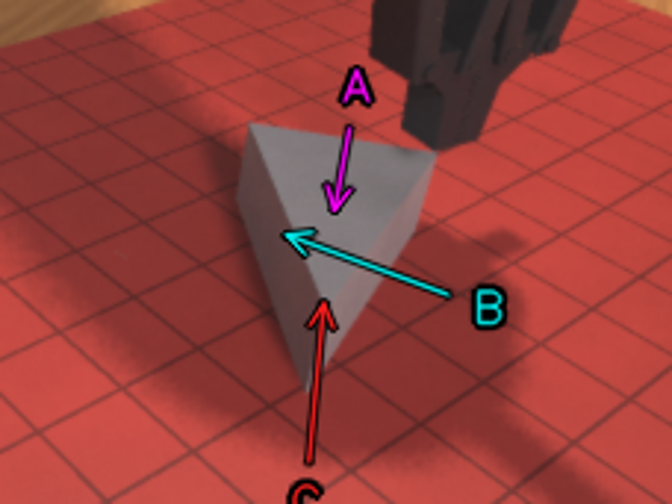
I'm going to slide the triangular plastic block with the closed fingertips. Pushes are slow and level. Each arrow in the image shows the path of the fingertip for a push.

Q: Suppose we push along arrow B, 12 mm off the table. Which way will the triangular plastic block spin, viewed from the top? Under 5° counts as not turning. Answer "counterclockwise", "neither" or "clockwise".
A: clockwise

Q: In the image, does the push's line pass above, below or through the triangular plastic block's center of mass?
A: Below it
